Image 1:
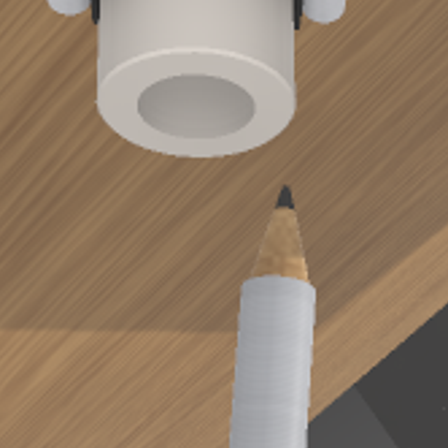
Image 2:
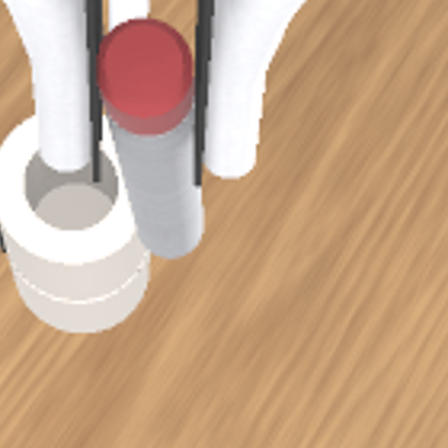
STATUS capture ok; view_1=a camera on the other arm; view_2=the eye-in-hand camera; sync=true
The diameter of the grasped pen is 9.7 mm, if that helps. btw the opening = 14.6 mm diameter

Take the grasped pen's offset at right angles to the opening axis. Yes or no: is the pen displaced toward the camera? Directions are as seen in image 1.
No
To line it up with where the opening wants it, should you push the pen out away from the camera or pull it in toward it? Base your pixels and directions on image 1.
Pull in
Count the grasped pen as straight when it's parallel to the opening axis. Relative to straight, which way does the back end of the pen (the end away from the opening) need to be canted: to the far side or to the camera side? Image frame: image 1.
Camera side
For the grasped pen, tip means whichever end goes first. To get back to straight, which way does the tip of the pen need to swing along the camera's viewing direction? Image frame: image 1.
Away from the camera
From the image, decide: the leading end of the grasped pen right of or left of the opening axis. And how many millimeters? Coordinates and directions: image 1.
right, 11.4 mm
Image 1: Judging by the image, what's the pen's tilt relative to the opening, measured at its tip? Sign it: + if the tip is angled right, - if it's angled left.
5°
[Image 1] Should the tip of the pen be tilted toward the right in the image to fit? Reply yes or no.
no
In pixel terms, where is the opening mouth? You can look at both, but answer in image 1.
(196, 108)
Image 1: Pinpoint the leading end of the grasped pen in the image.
(286, 186)
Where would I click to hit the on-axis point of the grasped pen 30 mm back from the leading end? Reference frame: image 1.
(270, 403)
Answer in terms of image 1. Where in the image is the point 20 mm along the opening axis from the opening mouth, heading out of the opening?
(195, 254)
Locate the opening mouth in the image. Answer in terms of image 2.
(71, 184)
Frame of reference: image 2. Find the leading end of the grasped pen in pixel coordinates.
(172, 244)
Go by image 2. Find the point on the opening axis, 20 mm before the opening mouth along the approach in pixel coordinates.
(65, 138)
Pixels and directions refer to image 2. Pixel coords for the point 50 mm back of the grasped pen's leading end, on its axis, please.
(160, 166)
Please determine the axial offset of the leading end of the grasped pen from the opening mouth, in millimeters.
2.9 mm
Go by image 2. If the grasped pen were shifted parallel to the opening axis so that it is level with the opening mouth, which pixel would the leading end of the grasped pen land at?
(172, 249)
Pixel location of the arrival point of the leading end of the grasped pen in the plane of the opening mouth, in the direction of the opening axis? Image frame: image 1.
(285, 167)
